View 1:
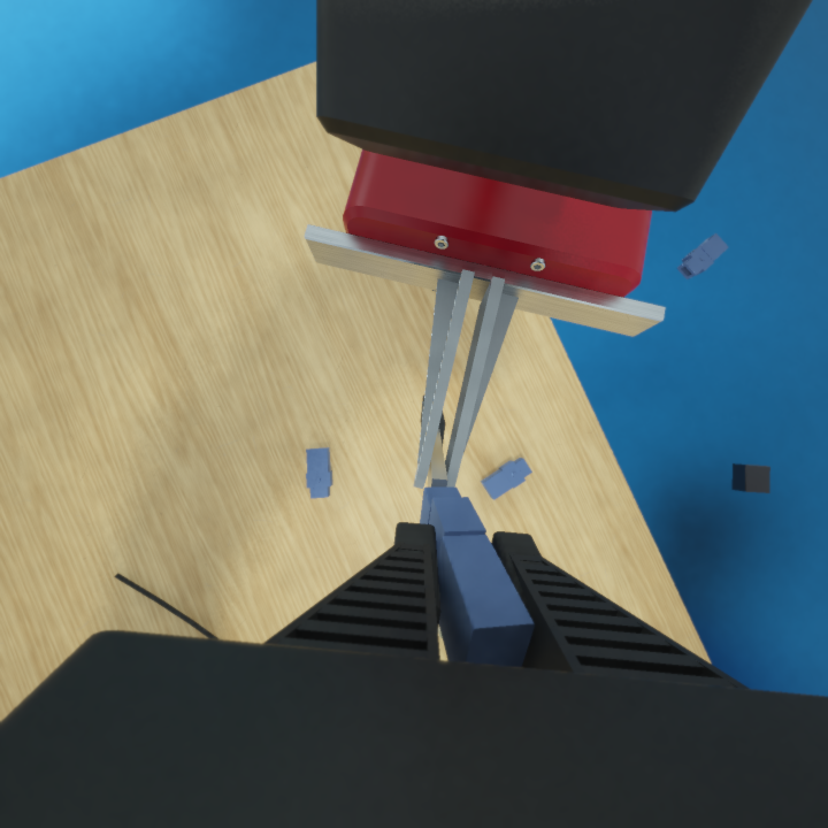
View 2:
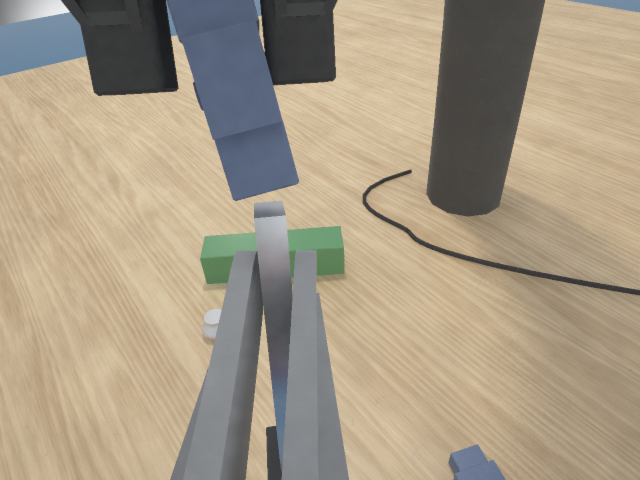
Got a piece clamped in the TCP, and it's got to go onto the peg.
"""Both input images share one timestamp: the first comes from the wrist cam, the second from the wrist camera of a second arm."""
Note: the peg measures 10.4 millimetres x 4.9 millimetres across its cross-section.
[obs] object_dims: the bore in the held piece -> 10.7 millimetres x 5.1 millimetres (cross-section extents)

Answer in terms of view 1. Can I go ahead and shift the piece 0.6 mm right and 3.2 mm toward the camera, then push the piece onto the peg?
No. Tilt the piece's back end 10° left and 4° toward the camera, pivoting on its leading end. Then make that move, and push it straight on.
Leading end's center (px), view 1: (437, 508)
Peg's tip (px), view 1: (438, 493)
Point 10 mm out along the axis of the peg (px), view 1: (439, 512)
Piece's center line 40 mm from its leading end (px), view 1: (484, 636)
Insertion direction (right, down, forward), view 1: [0.03, -0.31, 0.95]
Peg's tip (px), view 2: (269, 208)
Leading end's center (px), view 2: (266, 185)
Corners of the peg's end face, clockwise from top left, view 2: (254, 202), (282, 200), (285, 215), (253, 218)
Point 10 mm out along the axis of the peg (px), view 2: (263, 146)
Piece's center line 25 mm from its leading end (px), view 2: (220, 27)
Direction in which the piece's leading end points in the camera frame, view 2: [0.25, 0.93, 0.28]
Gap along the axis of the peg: 3.3 mm
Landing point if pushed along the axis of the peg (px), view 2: (268, 204)
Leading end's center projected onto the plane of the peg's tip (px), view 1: (437, 502)
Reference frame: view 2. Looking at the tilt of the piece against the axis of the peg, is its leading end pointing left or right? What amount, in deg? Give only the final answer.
Right, 11°
